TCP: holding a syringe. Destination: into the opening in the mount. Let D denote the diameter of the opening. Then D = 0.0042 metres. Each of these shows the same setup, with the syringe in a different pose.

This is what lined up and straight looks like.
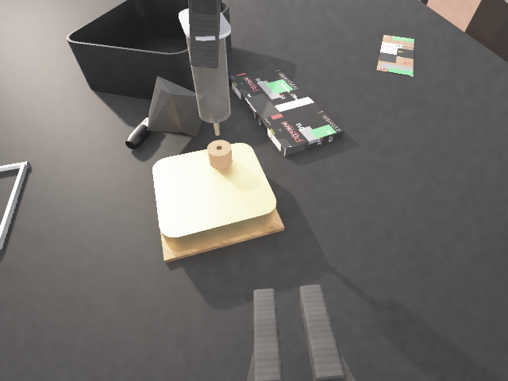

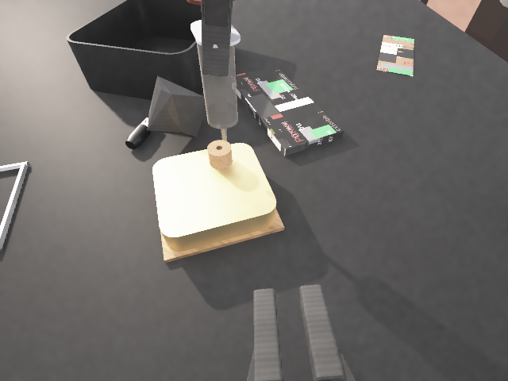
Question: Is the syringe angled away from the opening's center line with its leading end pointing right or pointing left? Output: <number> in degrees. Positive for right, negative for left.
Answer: -0.3
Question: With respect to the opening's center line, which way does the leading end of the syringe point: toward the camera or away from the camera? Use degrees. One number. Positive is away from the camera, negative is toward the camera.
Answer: -3.3

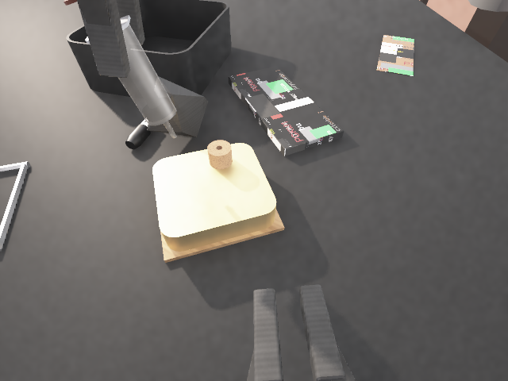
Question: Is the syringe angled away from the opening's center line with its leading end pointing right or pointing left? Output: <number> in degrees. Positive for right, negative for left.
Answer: 15.1
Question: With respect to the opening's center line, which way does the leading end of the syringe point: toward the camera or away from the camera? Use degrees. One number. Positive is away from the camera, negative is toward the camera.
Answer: -8.6

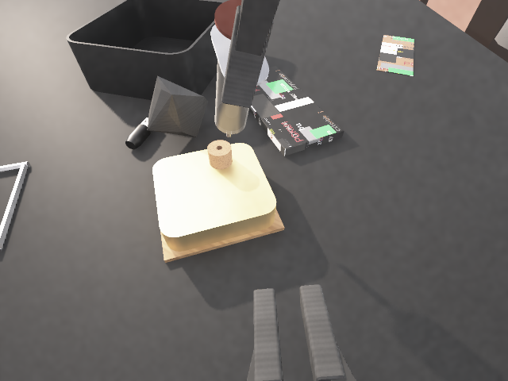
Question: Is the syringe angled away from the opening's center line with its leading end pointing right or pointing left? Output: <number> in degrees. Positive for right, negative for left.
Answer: -6.4
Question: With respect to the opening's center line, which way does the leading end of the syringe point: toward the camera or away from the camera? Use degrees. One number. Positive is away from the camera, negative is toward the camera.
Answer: 18.6

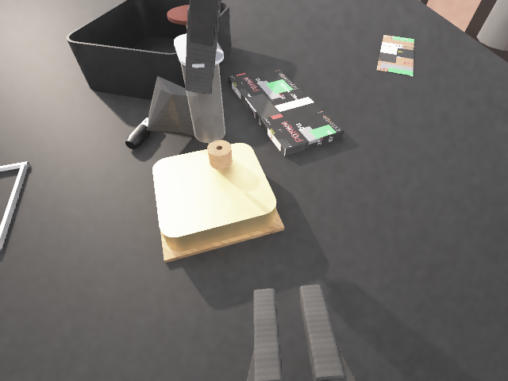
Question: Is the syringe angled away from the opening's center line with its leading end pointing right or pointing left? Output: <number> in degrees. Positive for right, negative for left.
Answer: -0.2
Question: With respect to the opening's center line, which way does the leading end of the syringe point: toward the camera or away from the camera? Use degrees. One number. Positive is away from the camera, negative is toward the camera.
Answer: -1.6

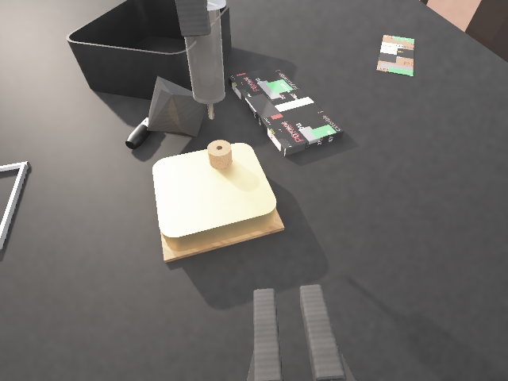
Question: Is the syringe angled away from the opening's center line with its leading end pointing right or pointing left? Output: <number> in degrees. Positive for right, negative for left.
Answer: -1.5
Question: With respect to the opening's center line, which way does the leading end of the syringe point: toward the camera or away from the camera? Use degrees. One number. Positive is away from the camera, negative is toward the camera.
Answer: -2.0
